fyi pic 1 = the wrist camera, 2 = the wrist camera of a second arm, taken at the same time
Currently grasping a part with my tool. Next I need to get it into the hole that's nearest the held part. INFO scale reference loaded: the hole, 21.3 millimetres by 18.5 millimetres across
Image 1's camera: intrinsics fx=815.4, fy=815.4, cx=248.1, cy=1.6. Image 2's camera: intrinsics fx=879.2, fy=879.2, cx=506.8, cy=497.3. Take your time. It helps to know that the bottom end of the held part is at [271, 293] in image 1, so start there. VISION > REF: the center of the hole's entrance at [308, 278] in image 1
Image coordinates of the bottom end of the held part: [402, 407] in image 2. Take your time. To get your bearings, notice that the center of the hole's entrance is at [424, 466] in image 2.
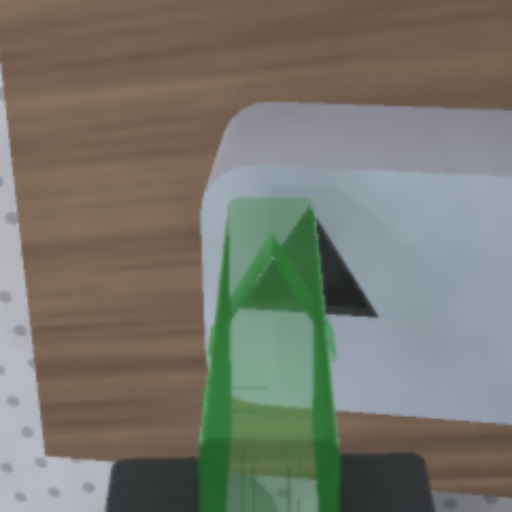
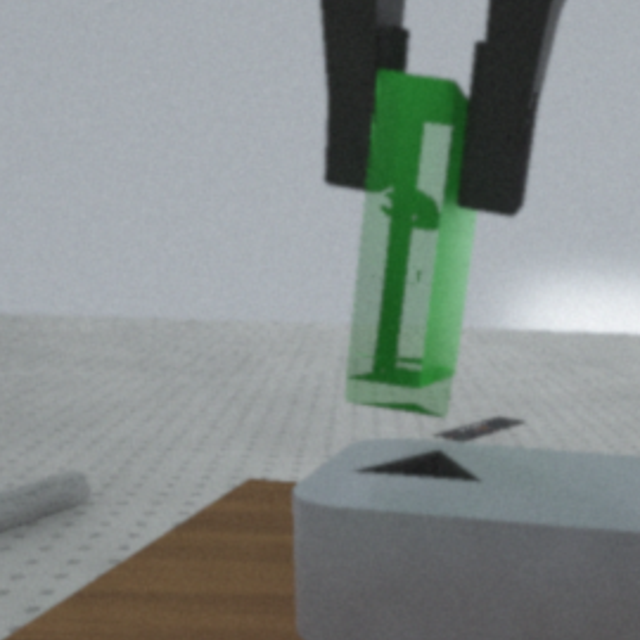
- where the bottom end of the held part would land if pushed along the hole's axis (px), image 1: [277, 255]
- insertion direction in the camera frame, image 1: [0.12, -0.30, 0.95]
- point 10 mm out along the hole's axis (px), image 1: [305, 316]
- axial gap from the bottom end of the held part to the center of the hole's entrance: 10.2 mm
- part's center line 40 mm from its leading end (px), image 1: [270, 492]
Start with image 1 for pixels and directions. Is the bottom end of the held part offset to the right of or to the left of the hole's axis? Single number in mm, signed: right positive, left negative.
-5.8
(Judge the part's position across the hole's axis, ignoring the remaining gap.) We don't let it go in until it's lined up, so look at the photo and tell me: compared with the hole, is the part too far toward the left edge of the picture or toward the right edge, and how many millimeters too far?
Toward the left edge, 5.8 mm
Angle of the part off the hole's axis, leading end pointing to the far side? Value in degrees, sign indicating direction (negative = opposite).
6
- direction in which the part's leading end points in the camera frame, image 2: [-0.14, 0.97, 0.21]
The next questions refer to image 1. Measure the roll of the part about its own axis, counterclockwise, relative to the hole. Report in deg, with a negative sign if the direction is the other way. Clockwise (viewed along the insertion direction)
0
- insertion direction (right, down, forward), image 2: [-0.05, 0.96, 0.29]
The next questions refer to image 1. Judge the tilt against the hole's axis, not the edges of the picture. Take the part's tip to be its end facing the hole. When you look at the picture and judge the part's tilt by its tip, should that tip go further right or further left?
The tip should go further right.
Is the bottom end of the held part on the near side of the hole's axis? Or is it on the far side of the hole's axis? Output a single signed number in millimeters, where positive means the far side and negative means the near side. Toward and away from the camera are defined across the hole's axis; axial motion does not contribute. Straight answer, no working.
-3.7
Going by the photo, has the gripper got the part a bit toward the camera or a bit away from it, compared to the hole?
A bit toward the camera, 3.7 mm.
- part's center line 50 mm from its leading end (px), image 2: [435, 132]
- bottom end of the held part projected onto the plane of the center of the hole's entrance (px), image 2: [401, 459]
